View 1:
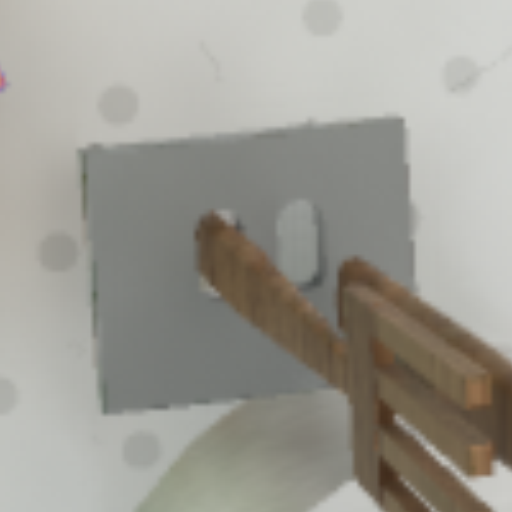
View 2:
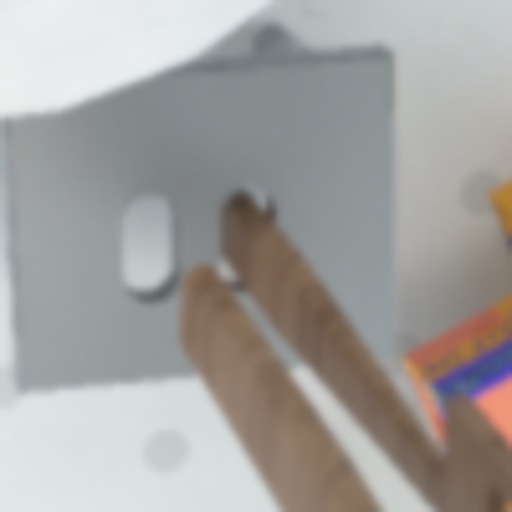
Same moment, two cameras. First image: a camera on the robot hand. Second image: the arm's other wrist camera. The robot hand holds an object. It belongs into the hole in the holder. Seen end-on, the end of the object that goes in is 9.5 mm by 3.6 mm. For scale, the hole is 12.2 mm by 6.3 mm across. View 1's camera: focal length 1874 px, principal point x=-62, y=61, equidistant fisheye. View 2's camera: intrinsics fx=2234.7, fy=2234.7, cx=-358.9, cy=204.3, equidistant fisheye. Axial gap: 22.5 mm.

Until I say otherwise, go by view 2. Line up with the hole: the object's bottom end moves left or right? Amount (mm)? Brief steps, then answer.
Leading end at x=191, y=298, hole at x=151, y=250
Gap along the axis ≈ 22.5 mm
Pushed straight in, it lands at x=149, y=234
Its miss has a component of 3.2 px left
Scale that way ≈ 8.94 px/mm
Offset = 3.2 / 8.94 = 0.4 mm
Answer: right, 0.4 mm

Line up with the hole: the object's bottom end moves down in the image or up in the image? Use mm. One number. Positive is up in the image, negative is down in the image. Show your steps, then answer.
Leading end at x=191, y=298, hole at x=151, y=250
Gap along the axis ≈ 22.5 mm
Pushed straight in, it lands at x=149, y=234
Its miss has a component of 16.2 px up in the image
Scale that way ≈ 8.84 px/mm
Offset = 16.2 / 8.84 = 1.8 mm
Answer: -1.8

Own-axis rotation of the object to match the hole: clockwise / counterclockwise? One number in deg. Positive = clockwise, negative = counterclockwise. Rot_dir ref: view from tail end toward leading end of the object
-5

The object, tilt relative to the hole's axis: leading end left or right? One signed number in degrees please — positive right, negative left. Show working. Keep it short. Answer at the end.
Leading end at x=191, y=298
30 mm back along its center line: x=261, y=404
If it were straight, that would be at x=261, y=405
The difference has a component of 0.0 px left
At about 11.06 px/mm, that's 0.0 / 11.06 = 0.0 mm
Its tail end leans asin(0.0 / 30) = 0° that way
Answer: 0
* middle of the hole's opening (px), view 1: x=302, y=246
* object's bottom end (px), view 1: x=345, y=290
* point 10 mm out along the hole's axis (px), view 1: x=319, y=258
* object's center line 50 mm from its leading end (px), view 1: x=471, y=386
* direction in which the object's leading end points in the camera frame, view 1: [-0.03, -0.06, 1.00]
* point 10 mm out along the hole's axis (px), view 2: x=169, y=278
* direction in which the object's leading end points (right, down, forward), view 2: [0.03, -0.27, 0.96]
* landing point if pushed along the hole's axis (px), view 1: x=304, y=260

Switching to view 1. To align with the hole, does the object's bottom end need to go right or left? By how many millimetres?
left, 0.4 mm
